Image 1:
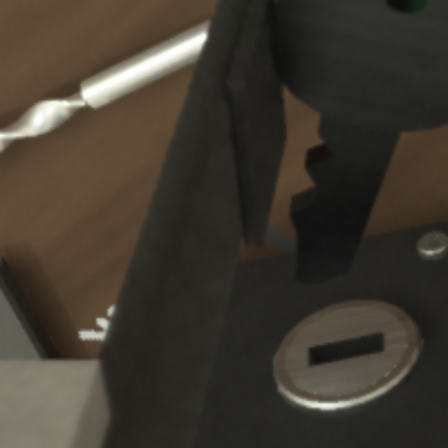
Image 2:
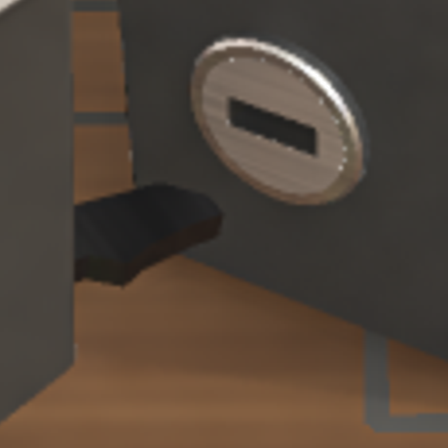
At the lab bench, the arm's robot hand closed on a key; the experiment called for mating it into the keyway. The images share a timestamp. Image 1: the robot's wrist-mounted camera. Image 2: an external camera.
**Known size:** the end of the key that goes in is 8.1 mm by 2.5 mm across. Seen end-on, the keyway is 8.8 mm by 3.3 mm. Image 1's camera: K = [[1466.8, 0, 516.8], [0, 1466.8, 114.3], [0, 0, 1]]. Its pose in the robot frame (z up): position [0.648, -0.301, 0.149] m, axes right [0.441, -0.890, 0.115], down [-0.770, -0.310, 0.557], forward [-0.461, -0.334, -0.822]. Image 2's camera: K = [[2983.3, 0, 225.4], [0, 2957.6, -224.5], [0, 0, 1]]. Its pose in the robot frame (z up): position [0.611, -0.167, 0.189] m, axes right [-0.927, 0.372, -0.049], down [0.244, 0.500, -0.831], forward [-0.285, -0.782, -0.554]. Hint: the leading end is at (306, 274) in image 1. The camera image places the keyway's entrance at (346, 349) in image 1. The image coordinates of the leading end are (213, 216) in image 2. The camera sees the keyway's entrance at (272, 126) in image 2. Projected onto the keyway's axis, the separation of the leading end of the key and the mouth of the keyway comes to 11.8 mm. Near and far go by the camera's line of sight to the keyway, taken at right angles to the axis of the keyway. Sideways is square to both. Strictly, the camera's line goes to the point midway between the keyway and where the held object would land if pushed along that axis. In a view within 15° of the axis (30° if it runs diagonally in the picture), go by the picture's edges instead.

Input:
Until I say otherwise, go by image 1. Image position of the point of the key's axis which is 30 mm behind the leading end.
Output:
(372, 83)
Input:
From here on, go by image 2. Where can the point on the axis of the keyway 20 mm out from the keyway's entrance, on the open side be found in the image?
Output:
(141, 268)
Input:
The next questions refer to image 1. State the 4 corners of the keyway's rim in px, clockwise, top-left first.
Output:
(307, 347), (383, 331), (384, 351), (307, 367)
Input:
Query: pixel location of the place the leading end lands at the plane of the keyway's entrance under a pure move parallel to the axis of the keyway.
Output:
(332, 351)
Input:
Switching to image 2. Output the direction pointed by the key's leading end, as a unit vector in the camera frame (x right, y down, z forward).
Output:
[0.85, -0.14, 0.51]
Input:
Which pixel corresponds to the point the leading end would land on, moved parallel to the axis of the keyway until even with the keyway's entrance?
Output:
(288, 133)
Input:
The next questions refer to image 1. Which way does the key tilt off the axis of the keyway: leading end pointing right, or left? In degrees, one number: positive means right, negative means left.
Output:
-23
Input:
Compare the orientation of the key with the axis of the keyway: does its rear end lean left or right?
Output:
right
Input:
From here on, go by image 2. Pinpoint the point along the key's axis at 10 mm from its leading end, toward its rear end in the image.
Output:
(107, 243)
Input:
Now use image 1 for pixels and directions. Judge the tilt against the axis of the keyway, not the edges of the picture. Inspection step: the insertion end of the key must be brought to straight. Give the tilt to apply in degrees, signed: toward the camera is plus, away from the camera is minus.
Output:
18°
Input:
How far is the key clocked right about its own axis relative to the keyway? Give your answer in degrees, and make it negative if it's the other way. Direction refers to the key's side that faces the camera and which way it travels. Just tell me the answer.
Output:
-6
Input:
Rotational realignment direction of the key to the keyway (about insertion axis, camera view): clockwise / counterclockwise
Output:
counterclockwise
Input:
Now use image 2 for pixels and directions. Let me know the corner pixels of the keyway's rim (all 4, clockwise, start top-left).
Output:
(227, 95), (316, 127), (317, 157), (229, 124)
